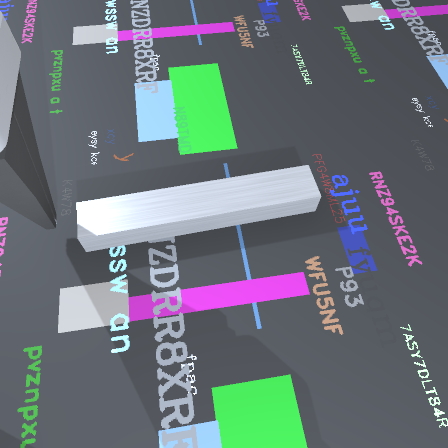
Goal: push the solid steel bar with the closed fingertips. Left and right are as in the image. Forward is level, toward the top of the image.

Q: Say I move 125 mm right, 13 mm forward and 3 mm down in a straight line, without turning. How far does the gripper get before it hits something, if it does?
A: About 16 mm
